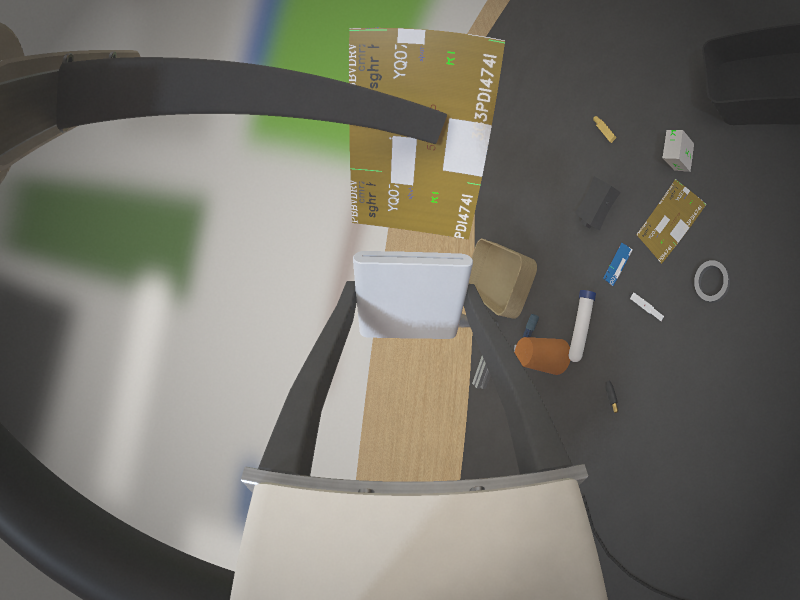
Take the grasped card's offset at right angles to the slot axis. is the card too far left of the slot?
yes

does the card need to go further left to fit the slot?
no

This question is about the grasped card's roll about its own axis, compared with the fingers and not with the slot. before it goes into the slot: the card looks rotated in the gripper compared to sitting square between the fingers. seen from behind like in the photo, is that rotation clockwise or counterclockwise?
clockwise

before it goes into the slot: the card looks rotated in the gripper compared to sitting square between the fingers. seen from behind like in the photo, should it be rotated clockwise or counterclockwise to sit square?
counterclockwise

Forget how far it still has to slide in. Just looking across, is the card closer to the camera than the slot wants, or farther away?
closer

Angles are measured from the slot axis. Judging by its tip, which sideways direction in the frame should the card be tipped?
Right

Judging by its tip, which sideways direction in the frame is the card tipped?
Left

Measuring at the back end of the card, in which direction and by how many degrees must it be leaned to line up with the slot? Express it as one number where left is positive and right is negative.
+2°

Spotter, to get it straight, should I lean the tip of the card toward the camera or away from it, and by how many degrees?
Toward the camera, 2°

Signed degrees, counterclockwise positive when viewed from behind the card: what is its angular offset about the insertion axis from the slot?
-10
